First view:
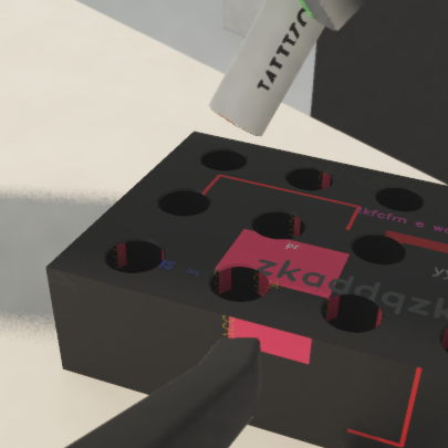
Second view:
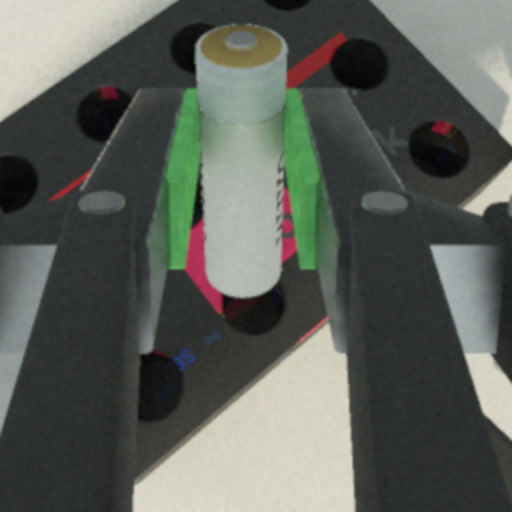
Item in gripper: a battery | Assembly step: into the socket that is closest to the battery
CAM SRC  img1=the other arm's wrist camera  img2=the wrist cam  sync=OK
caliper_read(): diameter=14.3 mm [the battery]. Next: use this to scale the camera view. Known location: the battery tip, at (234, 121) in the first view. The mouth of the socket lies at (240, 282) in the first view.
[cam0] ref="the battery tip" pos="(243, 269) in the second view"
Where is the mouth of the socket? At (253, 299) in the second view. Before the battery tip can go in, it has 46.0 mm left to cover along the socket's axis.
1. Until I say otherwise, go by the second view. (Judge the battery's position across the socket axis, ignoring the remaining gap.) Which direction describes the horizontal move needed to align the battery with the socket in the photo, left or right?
Right
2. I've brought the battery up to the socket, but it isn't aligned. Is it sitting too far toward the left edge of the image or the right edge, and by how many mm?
The left edge, 2.5 mm
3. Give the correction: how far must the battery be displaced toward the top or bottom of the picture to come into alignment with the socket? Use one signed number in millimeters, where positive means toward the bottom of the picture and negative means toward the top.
-1.2 mm
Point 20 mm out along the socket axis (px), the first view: (241, 219)
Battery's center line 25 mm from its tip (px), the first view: (288, 25)
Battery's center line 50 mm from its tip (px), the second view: (241, 45)
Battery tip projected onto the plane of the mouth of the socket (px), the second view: (243, 305)
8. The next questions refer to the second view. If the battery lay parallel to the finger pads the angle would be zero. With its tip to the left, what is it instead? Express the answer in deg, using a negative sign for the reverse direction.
0
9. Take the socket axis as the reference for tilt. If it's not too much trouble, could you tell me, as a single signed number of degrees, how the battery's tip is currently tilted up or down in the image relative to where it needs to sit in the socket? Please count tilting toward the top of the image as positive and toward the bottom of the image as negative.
-33°
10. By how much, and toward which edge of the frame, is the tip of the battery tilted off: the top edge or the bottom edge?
33° toward the bottom edge
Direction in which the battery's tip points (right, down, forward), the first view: [-0.51, 0.84, 0.21]
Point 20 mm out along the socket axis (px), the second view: (254, 286)
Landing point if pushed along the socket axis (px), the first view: (231, 278)
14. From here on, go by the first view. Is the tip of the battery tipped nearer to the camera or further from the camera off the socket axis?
Nearer
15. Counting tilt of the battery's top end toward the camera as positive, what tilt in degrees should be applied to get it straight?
18°
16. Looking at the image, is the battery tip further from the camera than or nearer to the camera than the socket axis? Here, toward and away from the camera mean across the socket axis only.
Further
